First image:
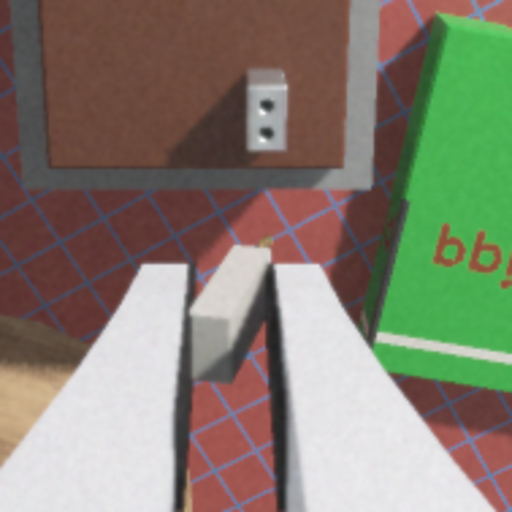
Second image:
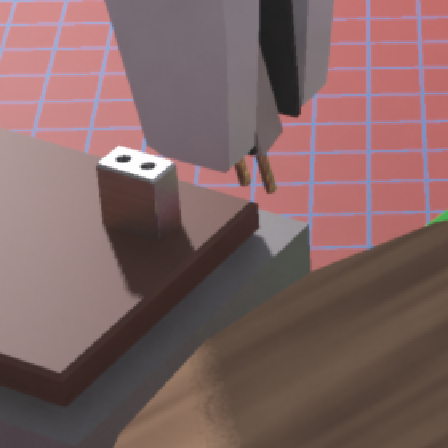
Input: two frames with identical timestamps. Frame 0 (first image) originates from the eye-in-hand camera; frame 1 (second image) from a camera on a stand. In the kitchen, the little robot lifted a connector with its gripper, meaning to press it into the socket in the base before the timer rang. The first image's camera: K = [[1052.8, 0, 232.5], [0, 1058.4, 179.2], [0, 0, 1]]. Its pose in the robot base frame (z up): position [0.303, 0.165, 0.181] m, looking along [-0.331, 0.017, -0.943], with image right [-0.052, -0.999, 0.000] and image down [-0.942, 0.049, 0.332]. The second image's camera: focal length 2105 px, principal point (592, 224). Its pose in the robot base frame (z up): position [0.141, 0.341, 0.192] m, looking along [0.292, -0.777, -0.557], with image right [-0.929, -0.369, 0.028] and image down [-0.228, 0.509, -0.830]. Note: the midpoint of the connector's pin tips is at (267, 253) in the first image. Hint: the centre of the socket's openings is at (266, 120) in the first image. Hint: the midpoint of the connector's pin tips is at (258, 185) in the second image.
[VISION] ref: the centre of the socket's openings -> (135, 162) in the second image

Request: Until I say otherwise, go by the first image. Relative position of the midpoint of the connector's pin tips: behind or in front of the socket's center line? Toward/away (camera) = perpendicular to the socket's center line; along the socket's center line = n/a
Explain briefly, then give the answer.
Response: The first image: tip at (267, 253), socket at (266, 120)
The second image: tip at (258, 185), socket at (135, 162)
Let g be the gap along the axis, d the offset away from the first image's camera, and s the offset to the right in the first image
s ≈ -1.4 mm
In the first image it looks 16.7 mm out along the axis: 0.28 g + 0.96 d + 0.02 s = 16.7
In the second image it looks -4.1 mm out along the axis: 0.85 g - 0.28 d + 0.44 s = -4.1
Solving: g = 1.5 mm, d = 17.0 mm
So: Behind
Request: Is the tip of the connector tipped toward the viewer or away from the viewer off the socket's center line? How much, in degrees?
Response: Away, 3°
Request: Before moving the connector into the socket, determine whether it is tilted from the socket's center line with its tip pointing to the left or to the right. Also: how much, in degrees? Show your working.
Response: Tip at (267, 253)
20 mm back along its center line: (227, 320)
If it were straight, that would be at (272, 326)
The difference has a component of 45.0 px to the left
At about 9.14 px/mm, that's 45.0 / 9.14 = 4.9 mm
Its rear end leans asin(4.9 / 20) = 14° that way, so its tip points to the right
So: Right, 14°
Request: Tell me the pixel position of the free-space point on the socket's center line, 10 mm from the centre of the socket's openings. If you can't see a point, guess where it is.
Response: (269, 144)
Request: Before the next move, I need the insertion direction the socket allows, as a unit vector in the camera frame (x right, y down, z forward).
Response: [0.00, -0.33, 0.94]
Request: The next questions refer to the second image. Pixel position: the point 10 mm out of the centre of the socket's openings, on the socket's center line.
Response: (127, 89)
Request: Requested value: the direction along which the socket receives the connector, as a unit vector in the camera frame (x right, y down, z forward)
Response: [-0.03, 0.83, 0.56]
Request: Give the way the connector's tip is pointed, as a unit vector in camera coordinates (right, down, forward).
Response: [0.09, 0.69, 0.72]
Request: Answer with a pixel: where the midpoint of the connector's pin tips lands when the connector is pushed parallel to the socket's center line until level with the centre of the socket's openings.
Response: (258, 197)
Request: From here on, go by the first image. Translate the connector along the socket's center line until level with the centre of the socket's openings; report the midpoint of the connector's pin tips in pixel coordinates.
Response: (266, 248)
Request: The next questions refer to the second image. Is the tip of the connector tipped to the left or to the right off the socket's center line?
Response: Right
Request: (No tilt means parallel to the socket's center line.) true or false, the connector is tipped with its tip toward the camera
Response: false
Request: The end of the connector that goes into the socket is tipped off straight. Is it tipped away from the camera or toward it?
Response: away
